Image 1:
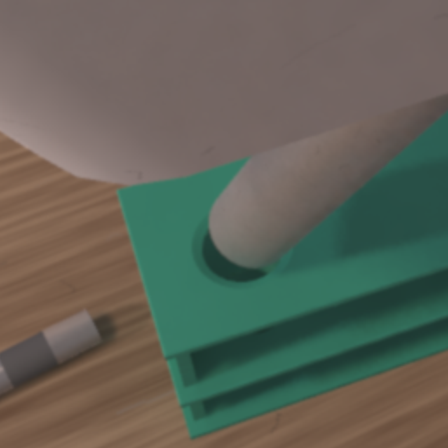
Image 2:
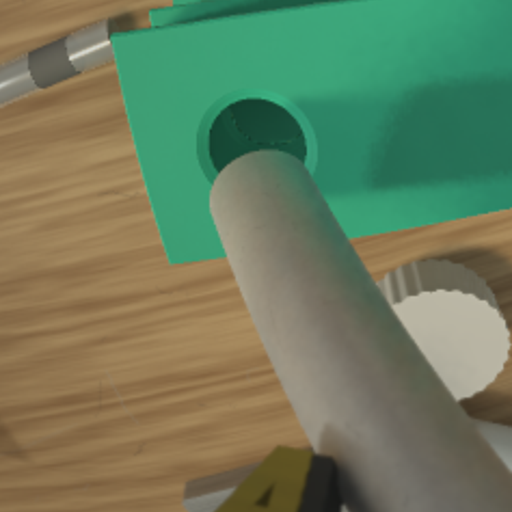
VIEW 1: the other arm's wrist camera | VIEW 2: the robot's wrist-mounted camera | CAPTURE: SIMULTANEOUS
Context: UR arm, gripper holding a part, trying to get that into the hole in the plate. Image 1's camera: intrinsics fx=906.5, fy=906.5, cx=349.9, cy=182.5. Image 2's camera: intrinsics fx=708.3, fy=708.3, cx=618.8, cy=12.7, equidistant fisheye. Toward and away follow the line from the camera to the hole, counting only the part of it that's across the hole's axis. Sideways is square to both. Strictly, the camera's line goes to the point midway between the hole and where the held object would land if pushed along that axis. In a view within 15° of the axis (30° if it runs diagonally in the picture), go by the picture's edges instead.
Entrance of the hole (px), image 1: x=242, y=243
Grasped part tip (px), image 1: x=251, y=226
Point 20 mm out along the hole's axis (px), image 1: x=236, y=190
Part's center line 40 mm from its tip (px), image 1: x=330, y=143
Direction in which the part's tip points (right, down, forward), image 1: [-0.41, 0.38, 0.83]
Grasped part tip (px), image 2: x=262, y=196
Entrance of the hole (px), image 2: x=256, y=149
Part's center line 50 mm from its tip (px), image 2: x=402, y=453
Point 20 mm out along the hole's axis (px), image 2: x=242, y=197
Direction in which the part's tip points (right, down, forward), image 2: [-0.63, -0.39, 0.67]
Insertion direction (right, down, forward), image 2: [-0.37, -0.16, 0.91]
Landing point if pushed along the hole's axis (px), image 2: x=268, y=169
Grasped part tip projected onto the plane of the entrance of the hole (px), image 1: x=254, y=256
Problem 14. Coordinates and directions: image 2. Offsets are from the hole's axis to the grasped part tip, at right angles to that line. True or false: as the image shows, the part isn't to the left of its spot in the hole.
True
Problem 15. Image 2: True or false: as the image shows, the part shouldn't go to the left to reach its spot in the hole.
False
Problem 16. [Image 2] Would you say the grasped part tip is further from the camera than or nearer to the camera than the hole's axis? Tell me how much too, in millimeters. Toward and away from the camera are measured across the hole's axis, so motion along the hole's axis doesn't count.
Further, 2.8 mm
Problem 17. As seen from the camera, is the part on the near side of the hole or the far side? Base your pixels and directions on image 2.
far
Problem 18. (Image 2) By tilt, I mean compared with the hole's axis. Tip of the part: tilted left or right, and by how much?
Left by 23°
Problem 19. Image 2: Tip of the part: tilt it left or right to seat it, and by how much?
Right by 23°
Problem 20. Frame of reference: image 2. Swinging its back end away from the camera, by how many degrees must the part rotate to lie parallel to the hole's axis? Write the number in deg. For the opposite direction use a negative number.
-8
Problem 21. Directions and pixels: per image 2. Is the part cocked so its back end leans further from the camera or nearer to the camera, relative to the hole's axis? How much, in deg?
Further, 8 degrees
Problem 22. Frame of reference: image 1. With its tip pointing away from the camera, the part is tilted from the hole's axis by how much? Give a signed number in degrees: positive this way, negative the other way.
14
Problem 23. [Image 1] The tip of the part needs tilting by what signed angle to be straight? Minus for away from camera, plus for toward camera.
+14°
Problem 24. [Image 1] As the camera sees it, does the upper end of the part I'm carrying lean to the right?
Yes
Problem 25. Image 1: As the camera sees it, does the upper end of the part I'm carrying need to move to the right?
No
